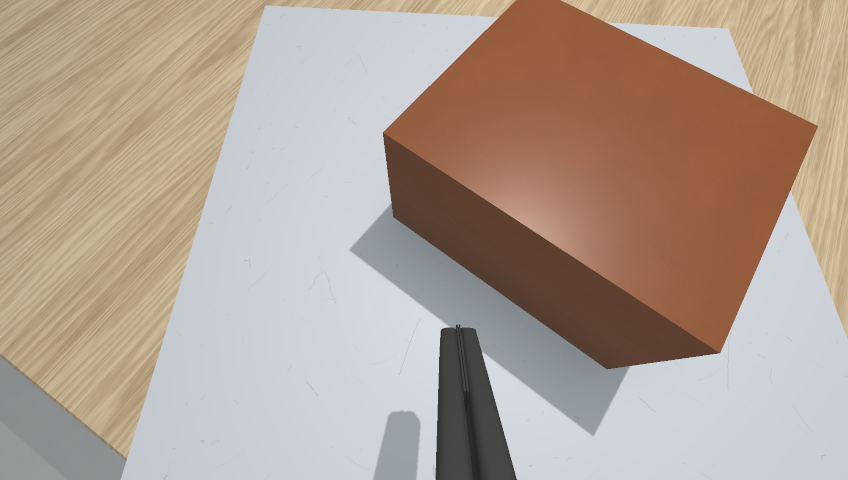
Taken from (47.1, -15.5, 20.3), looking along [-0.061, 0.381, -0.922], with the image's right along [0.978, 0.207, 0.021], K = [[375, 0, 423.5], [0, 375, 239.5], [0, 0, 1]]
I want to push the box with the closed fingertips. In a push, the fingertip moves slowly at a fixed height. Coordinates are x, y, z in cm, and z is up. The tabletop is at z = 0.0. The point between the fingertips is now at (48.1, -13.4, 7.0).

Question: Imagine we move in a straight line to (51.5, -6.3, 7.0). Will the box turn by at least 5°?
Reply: No

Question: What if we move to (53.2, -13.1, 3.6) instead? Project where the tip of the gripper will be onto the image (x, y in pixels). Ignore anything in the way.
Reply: (567, 368)

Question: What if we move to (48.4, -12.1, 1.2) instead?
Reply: (455, 331)
